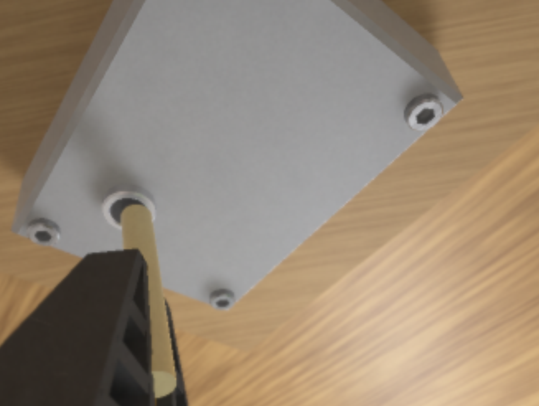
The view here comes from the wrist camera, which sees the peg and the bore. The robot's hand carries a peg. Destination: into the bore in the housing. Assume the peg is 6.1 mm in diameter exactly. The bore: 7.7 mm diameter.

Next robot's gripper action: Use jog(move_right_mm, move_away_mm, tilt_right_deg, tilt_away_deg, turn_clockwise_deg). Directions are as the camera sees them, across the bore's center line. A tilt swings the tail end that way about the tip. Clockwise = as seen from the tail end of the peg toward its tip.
jog(-1.6, 2.0, -5, 10, 0)
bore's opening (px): (128, 213)
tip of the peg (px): (136, 217)
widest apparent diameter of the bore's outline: 38 px
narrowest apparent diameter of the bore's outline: 28 px
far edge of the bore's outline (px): (128, 226)
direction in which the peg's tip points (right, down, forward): [-0.19, -0.70, 0.69]
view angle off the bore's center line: 44 deg
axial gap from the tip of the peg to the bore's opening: 3.1 mm
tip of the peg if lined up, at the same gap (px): (128, 224)
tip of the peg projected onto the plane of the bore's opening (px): (137, 206)
